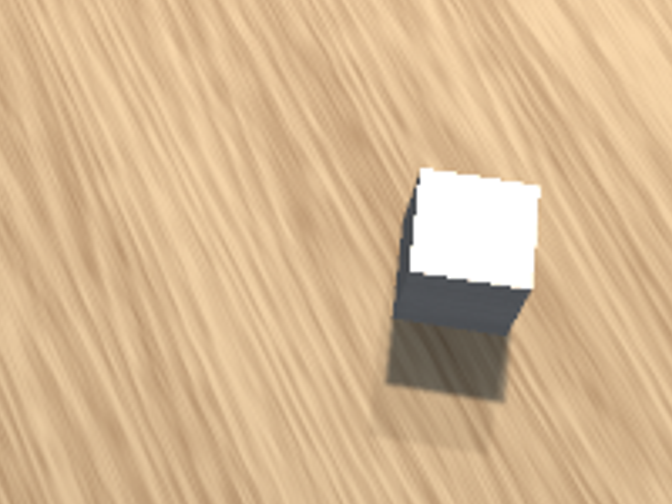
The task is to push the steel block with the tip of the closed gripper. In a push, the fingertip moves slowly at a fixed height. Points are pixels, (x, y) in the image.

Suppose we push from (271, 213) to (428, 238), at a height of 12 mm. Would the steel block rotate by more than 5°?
No.
